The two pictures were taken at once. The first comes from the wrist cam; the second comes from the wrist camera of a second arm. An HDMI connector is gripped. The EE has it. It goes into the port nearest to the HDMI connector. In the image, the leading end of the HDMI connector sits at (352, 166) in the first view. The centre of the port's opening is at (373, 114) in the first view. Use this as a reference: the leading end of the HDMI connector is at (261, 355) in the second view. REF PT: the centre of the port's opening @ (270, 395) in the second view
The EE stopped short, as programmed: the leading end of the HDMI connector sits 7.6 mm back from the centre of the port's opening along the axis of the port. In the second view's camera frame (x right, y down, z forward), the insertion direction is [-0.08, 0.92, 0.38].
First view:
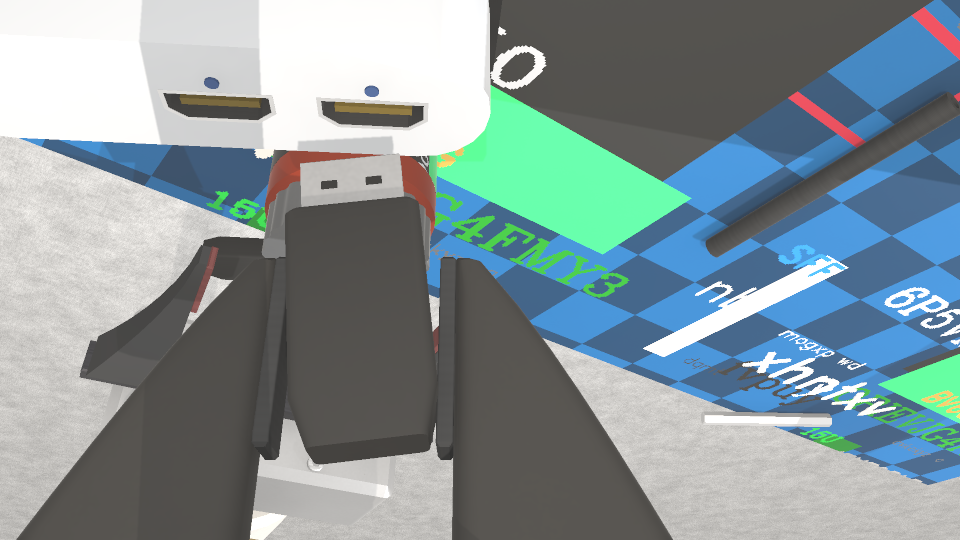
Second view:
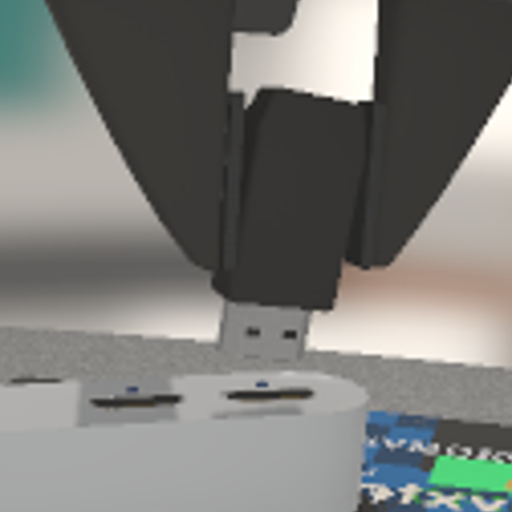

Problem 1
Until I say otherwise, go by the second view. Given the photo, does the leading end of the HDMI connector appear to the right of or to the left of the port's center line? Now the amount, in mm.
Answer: left, 1.8 mm
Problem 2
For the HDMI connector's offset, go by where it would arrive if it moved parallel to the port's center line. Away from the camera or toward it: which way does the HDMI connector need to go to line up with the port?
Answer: away
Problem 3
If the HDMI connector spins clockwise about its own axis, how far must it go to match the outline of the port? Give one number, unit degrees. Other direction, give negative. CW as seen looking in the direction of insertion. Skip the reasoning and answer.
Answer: 4
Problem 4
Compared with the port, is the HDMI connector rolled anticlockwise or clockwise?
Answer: anticlockwise
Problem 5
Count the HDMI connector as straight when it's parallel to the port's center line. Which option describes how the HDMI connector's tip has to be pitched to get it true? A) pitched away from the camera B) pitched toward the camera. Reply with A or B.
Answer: A
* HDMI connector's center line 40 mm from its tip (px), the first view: (368, 437)
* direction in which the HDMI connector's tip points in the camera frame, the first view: [-0.12, -0.88, 0.46]
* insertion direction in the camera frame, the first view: [0.00, -0.88, 0.48]
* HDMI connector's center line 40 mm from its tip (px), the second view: (309, 104)
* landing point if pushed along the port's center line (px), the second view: (259, 400)
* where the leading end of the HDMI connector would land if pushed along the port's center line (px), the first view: (355, 124)
